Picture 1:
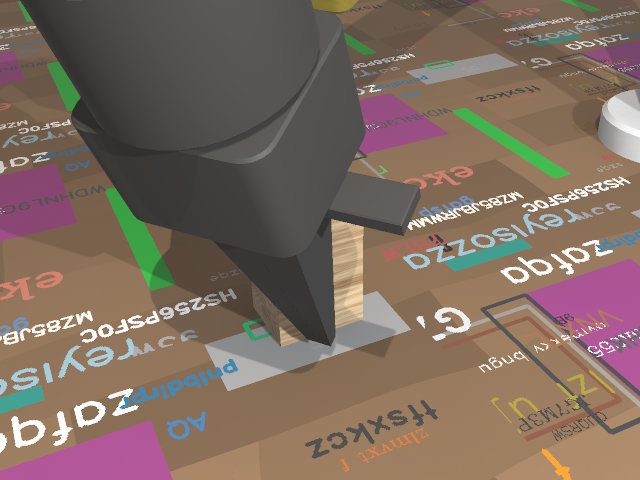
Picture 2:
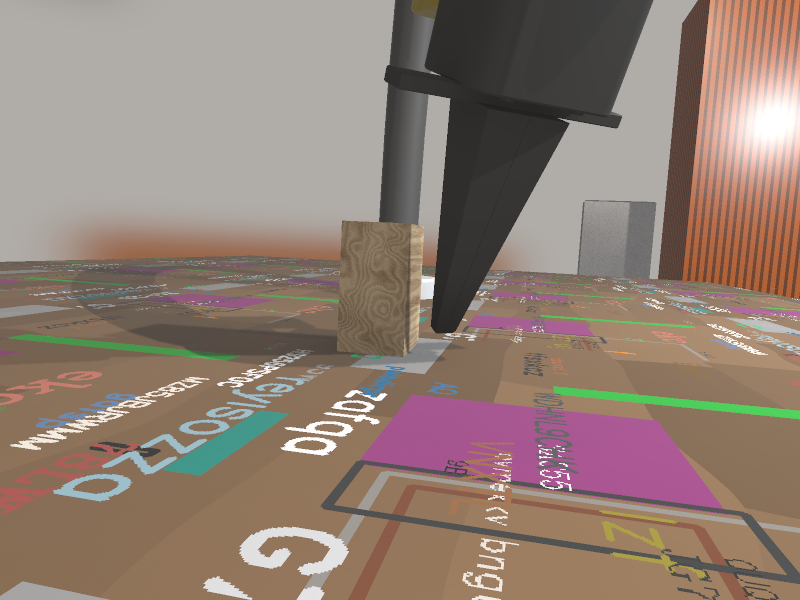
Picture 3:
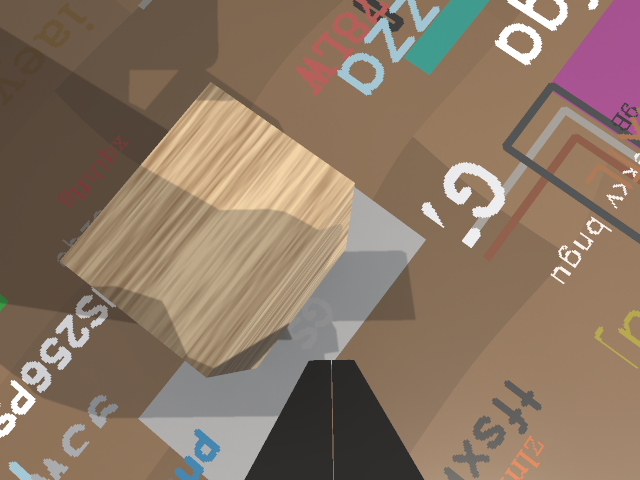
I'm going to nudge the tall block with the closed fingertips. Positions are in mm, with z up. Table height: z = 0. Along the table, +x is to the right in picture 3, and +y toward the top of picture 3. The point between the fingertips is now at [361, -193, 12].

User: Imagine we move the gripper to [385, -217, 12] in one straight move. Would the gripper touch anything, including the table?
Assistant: No

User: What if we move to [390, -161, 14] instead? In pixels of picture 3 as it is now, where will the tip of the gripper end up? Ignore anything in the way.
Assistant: [439, 245]
